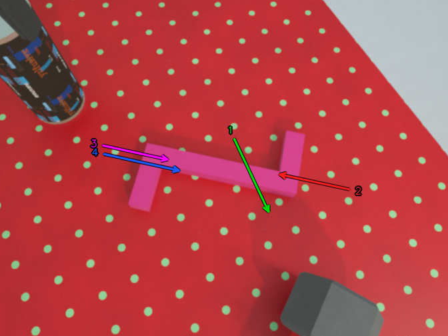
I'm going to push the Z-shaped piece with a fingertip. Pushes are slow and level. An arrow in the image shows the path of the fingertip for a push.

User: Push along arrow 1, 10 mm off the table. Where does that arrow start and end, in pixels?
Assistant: From [234, 139] to [268, 211]

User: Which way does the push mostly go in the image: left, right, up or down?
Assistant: down

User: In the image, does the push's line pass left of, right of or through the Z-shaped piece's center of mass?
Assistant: Right of it

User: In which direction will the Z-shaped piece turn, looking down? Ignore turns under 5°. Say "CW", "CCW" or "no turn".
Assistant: CW
